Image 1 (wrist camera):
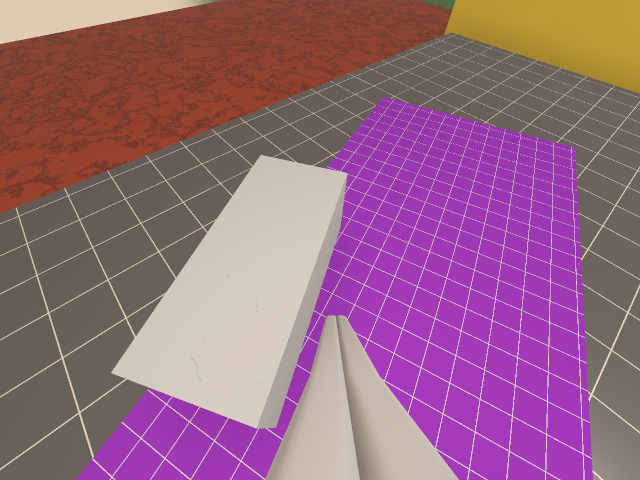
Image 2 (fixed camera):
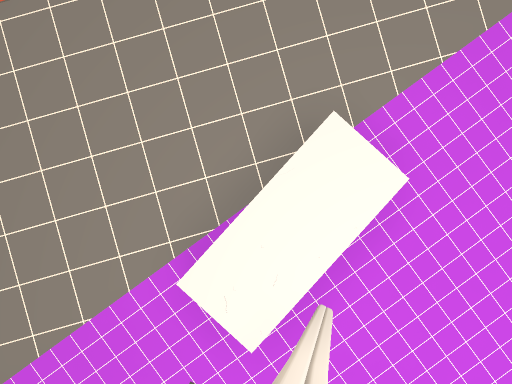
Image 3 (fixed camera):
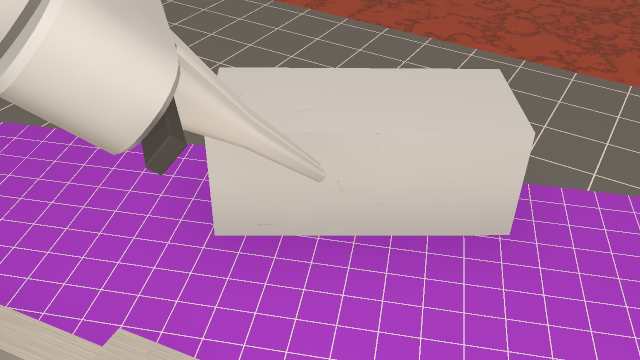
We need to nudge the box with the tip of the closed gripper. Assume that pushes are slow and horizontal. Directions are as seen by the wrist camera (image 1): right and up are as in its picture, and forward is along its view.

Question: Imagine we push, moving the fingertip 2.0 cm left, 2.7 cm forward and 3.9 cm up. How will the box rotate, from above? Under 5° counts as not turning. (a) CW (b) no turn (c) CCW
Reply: c

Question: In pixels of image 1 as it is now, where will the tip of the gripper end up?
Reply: (299, 240)

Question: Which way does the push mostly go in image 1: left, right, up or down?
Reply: up

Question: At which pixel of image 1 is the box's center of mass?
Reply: (267, 273)

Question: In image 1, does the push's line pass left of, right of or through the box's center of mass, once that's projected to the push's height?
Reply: Right of it
